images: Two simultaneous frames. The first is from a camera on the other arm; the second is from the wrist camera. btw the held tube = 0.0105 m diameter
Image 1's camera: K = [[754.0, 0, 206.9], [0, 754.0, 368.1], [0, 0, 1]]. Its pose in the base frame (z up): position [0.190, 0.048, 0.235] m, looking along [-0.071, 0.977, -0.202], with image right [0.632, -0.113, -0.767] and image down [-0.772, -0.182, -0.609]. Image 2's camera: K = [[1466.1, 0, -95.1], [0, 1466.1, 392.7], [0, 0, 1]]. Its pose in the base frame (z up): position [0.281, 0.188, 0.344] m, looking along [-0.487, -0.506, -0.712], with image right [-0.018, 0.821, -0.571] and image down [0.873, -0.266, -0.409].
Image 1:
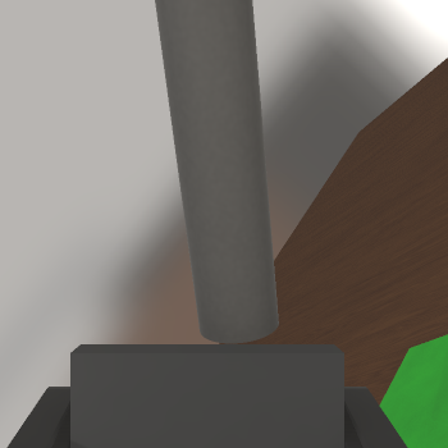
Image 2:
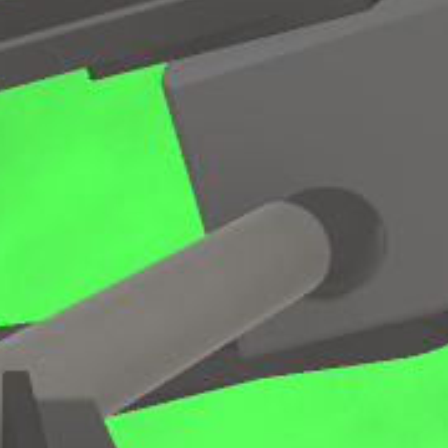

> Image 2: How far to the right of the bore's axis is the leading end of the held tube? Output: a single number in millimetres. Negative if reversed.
-4.1
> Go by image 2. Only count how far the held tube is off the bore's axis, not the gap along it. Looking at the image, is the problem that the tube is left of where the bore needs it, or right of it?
It's left of it.
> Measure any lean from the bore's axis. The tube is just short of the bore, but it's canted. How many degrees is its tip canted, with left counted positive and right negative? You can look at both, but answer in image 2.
-27.5°
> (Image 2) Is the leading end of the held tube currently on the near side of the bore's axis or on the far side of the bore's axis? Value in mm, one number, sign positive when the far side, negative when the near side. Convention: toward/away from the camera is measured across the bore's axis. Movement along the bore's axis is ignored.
-0.7
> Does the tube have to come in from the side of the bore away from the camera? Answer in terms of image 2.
No
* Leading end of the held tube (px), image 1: (239, 325)
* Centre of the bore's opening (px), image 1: (248, 345)
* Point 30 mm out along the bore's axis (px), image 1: (248, 125)
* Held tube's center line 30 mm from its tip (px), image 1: (213, 85)
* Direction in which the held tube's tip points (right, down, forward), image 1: [0.12, 0.88, 0.46]
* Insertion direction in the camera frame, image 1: [0.00, 1.00, 0.02]
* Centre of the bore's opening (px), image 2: (323, 245)
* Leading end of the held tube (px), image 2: (284, 249)
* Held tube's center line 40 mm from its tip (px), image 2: (71, 370)
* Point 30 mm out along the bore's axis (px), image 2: (333, 342)
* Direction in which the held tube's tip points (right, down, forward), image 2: [0.65, -0.34, 0.68]
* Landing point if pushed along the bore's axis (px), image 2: (284, 242)
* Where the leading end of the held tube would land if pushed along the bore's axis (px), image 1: (239, 345)
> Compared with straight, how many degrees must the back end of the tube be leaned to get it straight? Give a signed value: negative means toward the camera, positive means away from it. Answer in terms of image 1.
+27.1°
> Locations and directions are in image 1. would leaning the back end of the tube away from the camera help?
yes
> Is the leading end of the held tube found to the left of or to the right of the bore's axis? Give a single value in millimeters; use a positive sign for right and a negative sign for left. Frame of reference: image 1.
-1.3
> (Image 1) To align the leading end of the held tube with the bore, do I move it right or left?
Right
